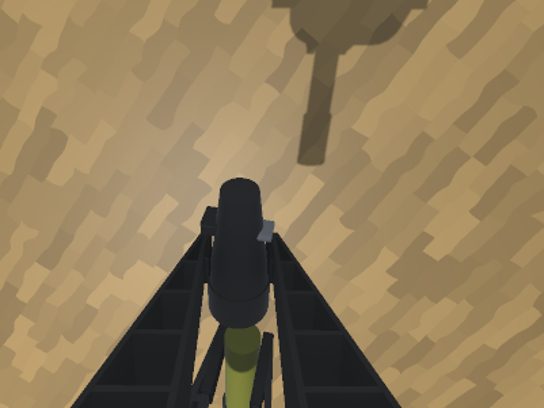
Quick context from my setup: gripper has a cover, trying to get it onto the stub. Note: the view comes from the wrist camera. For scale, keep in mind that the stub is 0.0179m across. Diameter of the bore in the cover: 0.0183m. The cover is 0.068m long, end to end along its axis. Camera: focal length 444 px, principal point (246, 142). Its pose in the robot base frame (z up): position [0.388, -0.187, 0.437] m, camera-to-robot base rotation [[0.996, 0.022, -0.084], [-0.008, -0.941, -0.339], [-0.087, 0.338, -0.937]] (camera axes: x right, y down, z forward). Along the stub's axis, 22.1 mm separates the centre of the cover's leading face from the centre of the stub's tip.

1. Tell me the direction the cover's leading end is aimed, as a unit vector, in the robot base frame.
[-0.05, -0.97, -0.25]
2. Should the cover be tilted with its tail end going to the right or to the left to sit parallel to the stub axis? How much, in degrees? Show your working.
Leading end at (238, 301)
50 mm back along its center line: (239, 225)
If it were straight, that would be at (239, 225)
The difference has a component of 0.0 px to the right
At about 2.47 px/mm, that's 0.0 / 2.47 = 0.0 mm
Its tail end leans asin(0.0 / 50) = 0° that way
Final answer: 0°
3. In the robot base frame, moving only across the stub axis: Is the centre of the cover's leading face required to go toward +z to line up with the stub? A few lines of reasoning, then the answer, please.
Move to the right ≈ 2.3 mm, along [1.00, -0.03, -0.09]
Move further from the camera ≈ -3.8 mm, along [-0.08, 0.25, -0.96]
z: 2.3 × -0.09 + -3.8 × -0.96 = 3.4 mm
Final answer: Yes
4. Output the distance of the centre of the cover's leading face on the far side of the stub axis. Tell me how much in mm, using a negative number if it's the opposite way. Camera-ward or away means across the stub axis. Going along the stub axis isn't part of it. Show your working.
Leading end at (238, 301), stub at (242, 336)
Gap along the axis ≈ 22.1 mm
Pushed straight on, it lands at (238, 329)
Its miss has a component of 7.2 px further from the camera
Scale that way ≈ 1.86 px/mm
Offset = 7.2 / 1.86 = 3.9 mm
Final answer: 3.9
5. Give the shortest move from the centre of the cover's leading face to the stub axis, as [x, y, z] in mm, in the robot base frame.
[2.6, -1.0, 3.5]
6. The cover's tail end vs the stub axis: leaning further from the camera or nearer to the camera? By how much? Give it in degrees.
0°
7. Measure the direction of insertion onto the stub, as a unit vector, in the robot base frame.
[-0.05, -0.97, -0.25]
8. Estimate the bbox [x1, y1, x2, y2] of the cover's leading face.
[208, 277, 268, 329]
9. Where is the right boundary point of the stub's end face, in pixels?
(261, 337)
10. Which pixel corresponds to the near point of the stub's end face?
(242, 354)
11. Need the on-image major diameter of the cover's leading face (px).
60
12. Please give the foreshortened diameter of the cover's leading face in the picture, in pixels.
52
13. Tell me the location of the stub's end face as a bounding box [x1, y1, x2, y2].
[224, 320, 261, 354]
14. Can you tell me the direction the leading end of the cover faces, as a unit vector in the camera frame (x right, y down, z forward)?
[-0.02, 0.82, 0.57]
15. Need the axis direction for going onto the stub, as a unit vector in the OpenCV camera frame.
[-0.02, 0.82, 0.57]
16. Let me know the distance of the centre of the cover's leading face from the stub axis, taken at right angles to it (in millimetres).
4.5
